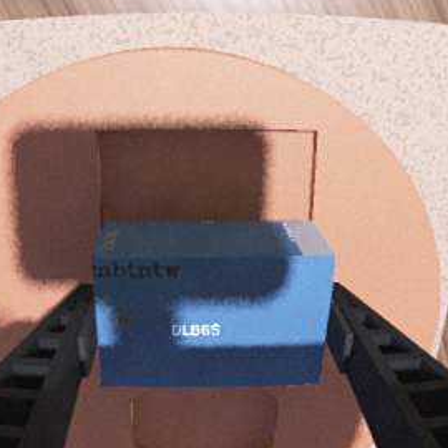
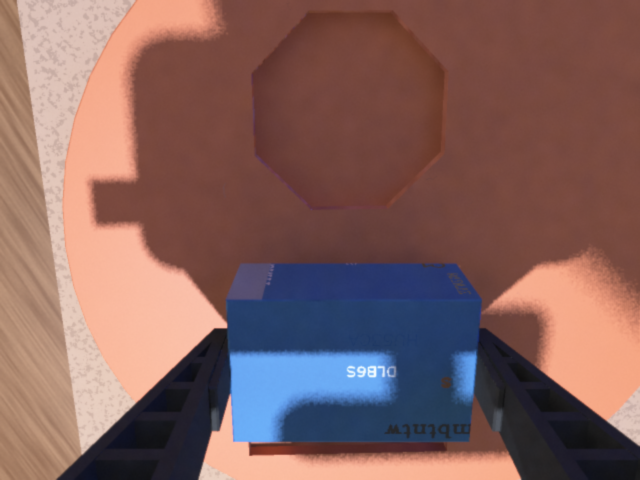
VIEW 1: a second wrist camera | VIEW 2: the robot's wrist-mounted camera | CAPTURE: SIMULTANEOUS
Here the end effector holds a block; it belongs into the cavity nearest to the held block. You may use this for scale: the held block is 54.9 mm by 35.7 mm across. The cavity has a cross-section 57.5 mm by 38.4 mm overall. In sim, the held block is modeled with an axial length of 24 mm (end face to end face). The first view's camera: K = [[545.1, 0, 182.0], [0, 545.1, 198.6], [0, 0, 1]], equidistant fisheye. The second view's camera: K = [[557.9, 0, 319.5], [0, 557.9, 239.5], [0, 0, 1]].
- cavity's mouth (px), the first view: (206, 200)
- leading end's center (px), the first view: (209, 282)
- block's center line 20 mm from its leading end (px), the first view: (212, 318)
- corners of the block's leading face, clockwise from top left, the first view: (105, 220), (312, 220), (301, 336), (112, 337)
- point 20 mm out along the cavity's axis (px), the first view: (208, 227)
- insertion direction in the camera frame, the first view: [0.02, -0.30, 0.95]
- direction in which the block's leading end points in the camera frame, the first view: [0.00, -0.29, 0.96]
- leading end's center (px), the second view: (347, 326)
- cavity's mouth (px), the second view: (348, 394)
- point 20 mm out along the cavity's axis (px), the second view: (354, 438)
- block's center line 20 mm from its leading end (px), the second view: (351, 364)
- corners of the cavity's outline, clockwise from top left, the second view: (243, 334), (454, 330), (446, 451), (249, 455)
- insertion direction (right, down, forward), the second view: [-0.02, -0.27, 0.96]
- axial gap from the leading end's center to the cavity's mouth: 3.6 mm
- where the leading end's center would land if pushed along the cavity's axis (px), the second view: (346, 321)
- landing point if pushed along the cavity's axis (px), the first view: (208, 277)
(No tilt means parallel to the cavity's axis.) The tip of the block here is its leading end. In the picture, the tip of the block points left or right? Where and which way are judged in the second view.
right
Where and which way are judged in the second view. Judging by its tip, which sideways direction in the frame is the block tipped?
Right
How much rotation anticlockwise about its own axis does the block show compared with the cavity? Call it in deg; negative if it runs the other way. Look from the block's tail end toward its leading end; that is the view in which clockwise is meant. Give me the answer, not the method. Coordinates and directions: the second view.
-1
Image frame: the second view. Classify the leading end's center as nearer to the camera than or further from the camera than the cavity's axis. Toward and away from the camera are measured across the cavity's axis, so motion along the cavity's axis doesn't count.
nearer
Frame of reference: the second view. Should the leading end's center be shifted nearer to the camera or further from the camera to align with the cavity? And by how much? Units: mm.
further, 22.3 mm
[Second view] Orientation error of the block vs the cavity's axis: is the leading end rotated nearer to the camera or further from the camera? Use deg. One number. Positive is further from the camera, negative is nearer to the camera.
-1
